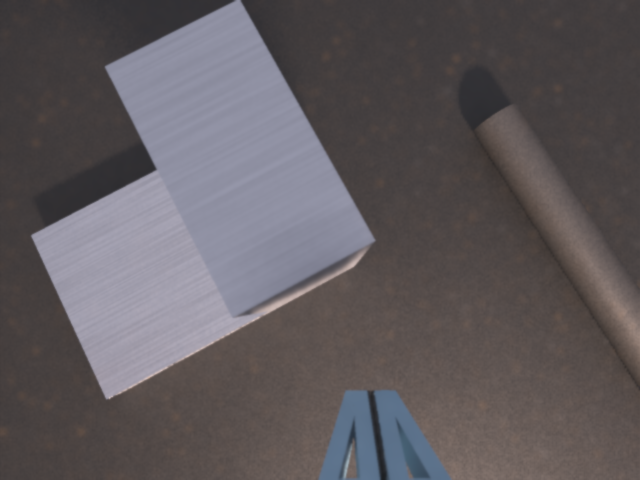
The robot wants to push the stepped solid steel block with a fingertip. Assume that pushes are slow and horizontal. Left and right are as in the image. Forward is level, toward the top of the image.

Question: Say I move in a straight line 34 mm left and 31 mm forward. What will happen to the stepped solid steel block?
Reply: It slides, and turns clockwise by about 15° (seen from above).

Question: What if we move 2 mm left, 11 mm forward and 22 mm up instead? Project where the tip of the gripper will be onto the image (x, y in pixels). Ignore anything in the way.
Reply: [368, 362]

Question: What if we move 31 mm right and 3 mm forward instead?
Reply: [503, 387]

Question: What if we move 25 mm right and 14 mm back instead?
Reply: [481, 465]
